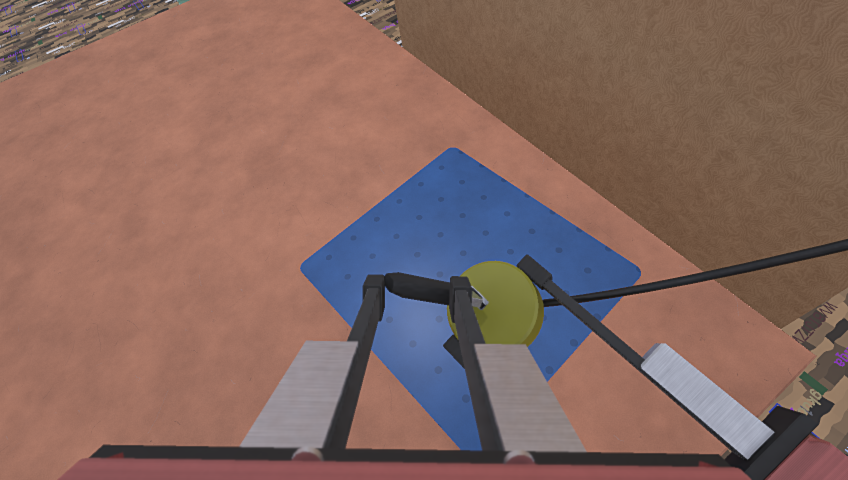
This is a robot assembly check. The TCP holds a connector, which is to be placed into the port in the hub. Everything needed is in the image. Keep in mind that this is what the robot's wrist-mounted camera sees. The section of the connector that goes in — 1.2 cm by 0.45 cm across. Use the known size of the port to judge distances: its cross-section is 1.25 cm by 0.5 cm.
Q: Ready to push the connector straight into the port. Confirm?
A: No. Tilt the connector's back end 34.0 degrees right, pivoting on its tip. Turn it 9.8 degrees clockwise, as seen from its back end. Move the connector 1 mm left and 1 mm up in the image. Then push it straight in.
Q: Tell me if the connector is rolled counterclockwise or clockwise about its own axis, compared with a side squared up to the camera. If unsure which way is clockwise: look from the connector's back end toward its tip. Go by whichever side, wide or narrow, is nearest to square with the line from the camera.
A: Clockwise
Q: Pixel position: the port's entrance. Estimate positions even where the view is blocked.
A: (476, 297)
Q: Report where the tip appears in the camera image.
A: (475, 298)
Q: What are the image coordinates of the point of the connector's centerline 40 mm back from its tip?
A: (404, 285)
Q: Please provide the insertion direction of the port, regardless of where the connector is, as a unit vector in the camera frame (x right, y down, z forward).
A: [0.43, 0.33, 0.84]
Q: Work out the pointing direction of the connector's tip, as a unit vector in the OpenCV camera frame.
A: [0.86, 0.21, 0.47]
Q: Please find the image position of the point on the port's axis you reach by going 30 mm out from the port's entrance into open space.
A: (454, 283)
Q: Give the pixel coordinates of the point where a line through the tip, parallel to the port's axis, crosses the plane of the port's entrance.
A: (478, 300)
